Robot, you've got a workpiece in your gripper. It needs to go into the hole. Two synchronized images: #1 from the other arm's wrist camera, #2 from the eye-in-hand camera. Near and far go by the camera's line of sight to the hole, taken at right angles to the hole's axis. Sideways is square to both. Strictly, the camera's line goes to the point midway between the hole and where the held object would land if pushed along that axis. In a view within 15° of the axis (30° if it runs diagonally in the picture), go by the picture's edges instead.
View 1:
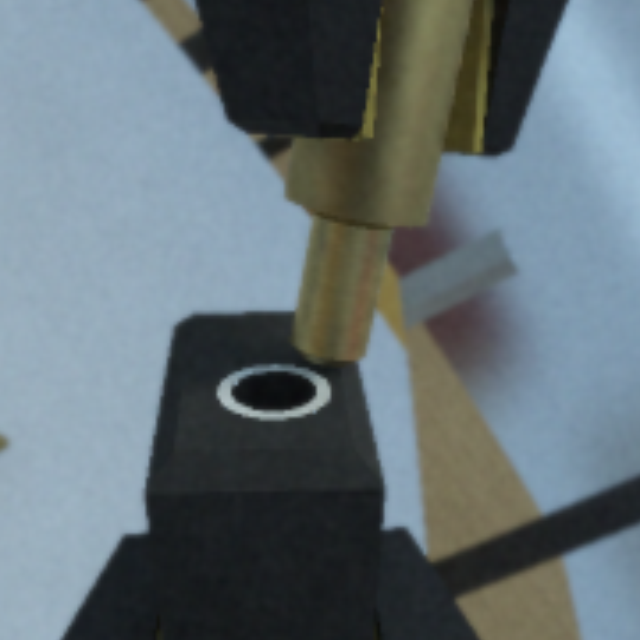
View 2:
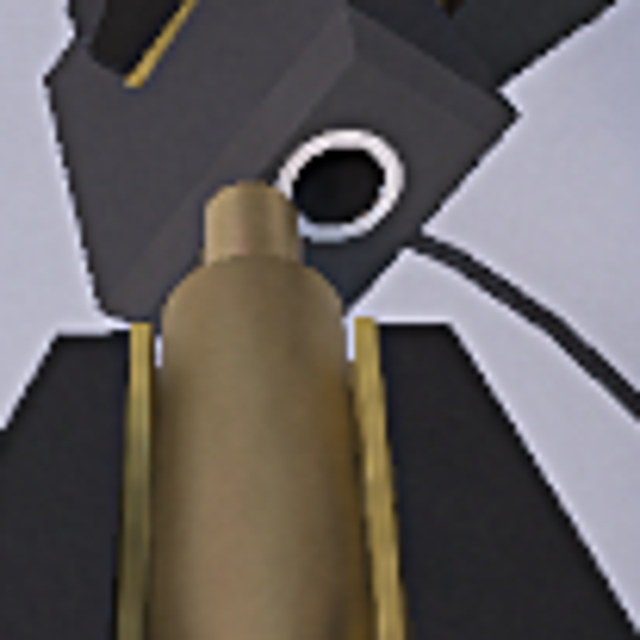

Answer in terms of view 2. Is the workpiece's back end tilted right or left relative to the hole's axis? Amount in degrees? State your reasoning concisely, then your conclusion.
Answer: Leading end at (251, 214)
30 mm back along its center line: (260, 596)
If it were straight, that would be at (400, 590)
The difference has a component of 128.3 px left
At about 22.7 px/mm, that's 128.3 / 22.7 = 5.7 mm
Its back end leans asin(5.7 / 30) = 11° that way, so its leading end points right
=> Left, 11°

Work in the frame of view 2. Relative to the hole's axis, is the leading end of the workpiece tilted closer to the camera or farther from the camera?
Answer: Farther
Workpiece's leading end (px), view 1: (326, 357)
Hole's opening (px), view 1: (274, 391)
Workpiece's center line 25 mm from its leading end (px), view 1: (393, 7)
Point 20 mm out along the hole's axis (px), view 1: (269, 96)
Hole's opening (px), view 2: (338, 186)
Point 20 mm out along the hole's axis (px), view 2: (444, 404)
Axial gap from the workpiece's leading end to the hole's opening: 0.5 mm
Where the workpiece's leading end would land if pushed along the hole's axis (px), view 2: (249, 209)
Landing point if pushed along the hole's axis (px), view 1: (326, 363)

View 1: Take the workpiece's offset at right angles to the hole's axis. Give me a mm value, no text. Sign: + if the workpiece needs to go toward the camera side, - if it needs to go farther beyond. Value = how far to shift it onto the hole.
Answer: 4.2

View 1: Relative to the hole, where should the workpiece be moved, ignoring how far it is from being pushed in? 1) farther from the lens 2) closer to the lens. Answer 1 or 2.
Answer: 2
